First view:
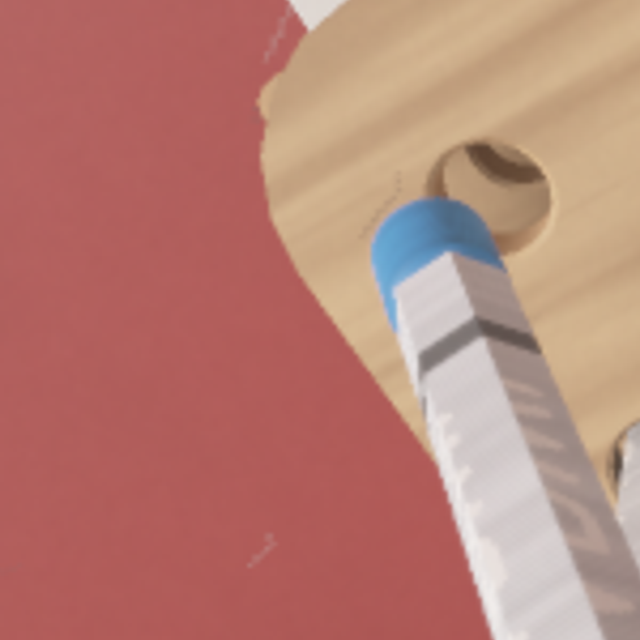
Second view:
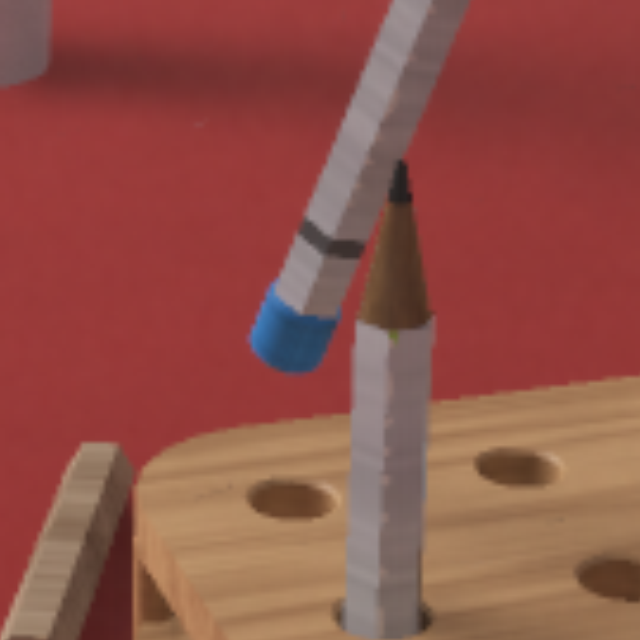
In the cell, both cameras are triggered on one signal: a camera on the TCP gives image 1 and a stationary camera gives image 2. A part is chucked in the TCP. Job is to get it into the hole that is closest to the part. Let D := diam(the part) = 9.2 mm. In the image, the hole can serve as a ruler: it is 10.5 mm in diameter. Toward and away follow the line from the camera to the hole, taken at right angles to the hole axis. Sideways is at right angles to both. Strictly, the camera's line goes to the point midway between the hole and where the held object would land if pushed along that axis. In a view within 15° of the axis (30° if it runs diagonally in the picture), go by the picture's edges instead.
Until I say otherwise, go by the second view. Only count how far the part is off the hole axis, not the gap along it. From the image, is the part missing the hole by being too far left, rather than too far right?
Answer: Yes
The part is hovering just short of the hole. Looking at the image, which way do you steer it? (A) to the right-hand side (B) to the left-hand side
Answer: A
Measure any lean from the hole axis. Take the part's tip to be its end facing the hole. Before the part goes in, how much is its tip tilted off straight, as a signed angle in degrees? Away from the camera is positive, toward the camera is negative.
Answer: +14°
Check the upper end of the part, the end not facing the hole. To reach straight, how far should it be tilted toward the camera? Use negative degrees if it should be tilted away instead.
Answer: -14°
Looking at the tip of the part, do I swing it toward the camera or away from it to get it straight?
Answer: Toward
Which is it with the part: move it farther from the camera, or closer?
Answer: Move it closer to the camera, 2.6 mm.
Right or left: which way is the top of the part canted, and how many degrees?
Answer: Right, 17 degrees
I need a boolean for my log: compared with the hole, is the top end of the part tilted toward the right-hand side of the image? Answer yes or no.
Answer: yes
